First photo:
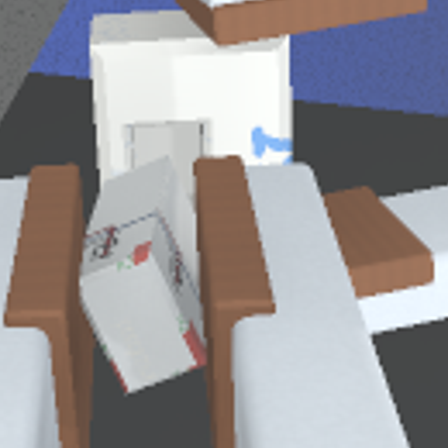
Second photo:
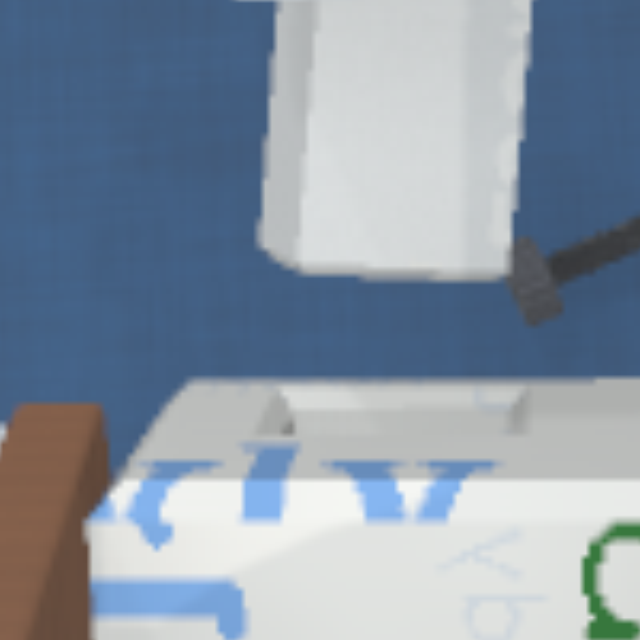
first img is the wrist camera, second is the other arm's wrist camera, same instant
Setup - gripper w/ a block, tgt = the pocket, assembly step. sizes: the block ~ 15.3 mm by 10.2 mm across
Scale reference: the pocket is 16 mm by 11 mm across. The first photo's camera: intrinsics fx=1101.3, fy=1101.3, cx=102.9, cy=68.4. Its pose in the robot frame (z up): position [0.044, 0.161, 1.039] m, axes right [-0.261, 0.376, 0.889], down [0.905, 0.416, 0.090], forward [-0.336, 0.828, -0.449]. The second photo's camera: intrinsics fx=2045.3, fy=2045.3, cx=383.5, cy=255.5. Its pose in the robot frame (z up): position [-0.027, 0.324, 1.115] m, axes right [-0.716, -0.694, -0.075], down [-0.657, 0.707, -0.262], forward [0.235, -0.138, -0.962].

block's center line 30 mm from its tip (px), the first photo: (141, 303)

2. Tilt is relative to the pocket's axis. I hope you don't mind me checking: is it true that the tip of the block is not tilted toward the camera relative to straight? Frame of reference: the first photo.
Yes
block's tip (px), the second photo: (380, 270)
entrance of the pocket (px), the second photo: (395, 410)

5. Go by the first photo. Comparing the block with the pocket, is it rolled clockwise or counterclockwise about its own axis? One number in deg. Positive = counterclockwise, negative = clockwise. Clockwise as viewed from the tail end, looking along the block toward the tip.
+22.0

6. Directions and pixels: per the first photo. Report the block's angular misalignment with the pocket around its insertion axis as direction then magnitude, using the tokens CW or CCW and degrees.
CCW 22.0
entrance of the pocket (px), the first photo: (169, 177)
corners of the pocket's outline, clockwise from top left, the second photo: (291, 392), (510, 390), (508, 430), (273, 431)
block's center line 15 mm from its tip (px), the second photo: (398, 58)

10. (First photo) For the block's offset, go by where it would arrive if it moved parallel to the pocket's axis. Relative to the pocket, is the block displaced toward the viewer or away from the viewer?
Away from the viewer
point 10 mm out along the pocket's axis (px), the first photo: (172, 206)
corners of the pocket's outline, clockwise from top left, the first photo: (130, 131), (203, 127), (207, 222), (137, 226)

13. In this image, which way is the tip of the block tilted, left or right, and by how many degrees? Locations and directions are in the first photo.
Right, 4.8 degrees

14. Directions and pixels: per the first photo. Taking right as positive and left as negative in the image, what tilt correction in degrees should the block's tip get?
-4.8°
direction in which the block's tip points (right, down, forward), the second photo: [-0.08, 0.99, 0.10]

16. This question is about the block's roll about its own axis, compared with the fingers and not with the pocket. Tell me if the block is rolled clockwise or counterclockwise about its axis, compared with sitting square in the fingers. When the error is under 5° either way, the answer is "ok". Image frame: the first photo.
counterclockwise
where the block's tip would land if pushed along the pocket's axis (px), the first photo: (156, 183)
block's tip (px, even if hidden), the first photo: (158, 212)
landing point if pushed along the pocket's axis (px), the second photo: (383, 403)

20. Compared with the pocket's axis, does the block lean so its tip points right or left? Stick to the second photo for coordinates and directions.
left

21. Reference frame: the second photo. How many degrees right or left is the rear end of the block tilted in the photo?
6.1° right.
